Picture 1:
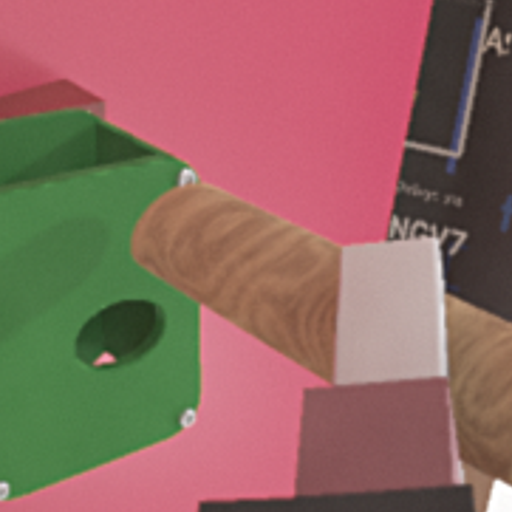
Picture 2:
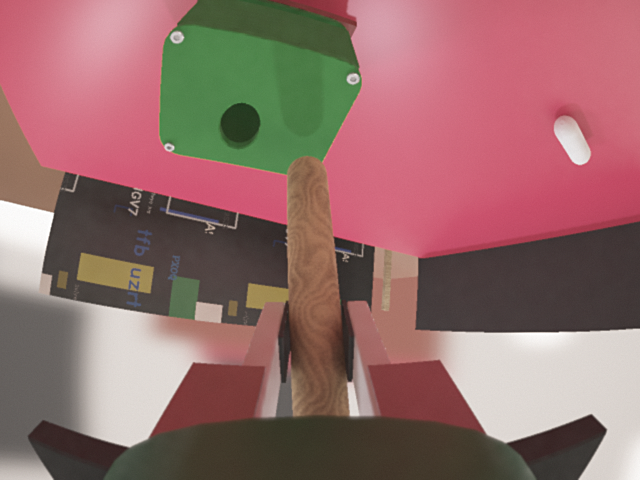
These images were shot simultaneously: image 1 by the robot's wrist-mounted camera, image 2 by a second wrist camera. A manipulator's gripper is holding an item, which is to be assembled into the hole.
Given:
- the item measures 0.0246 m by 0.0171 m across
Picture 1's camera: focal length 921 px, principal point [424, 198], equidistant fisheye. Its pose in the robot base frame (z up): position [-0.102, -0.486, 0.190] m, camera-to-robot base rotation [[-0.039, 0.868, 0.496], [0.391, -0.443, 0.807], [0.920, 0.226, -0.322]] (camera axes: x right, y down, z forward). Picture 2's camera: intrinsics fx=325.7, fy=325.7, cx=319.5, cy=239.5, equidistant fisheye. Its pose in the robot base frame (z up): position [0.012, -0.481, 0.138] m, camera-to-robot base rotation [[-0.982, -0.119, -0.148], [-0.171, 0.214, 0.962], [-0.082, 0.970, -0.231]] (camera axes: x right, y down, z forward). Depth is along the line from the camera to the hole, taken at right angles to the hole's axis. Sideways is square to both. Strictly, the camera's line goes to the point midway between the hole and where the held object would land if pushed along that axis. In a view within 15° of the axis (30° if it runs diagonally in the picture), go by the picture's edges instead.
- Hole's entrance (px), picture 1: [121, 335]
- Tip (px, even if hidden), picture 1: [174, 223]
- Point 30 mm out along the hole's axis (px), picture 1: [192, 393]
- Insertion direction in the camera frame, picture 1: [-0.73, -0.31, 0.60]
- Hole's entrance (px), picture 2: [239, 127]
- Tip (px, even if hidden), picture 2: [306, 174]
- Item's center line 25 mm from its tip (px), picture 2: [309, 222]
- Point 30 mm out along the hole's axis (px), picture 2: [229, 177]
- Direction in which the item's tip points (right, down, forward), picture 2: [-0.06, -0.85, 0.52]
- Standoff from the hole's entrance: 14.1 mm
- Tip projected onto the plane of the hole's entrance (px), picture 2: [306, 152]
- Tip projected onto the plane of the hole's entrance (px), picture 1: [141, 203]
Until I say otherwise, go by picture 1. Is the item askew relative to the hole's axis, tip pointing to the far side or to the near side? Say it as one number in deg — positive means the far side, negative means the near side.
1
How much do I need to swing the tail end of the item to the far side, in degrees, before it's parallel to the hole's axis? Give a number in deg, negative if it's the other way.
1
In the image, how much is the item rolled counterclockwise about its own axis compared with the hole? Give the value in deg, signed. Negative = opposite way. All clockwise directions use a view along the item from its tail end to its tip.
20
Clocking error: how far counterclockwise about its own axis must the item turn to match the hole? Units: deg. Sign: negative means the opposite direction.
-20
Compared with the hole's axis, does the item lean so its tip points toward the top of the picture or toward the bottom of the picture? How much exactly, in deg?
Down, 1 degree
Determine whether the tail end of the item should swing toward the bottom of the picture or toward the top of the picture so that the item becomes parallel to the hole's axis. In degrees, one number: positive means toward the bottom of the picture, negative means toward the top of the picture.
1
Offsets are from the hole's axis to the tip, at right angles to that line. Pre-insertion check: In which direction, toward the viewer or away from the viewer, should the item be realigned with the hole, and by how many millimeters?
Away from the viewer, 17.8 mm
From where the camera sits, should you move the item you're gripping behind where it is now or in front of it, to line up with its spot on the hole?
Behind
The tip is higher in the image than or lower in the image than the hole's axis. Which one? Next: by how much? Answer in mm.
Higher, 27.7 mm
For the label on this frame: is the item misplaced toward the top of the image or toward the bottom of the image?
Top
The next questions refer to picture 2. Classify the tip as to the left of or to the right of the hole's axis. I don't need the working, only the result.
Right
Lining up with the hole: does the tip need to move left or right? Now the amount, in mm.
Left, 30.6 mm
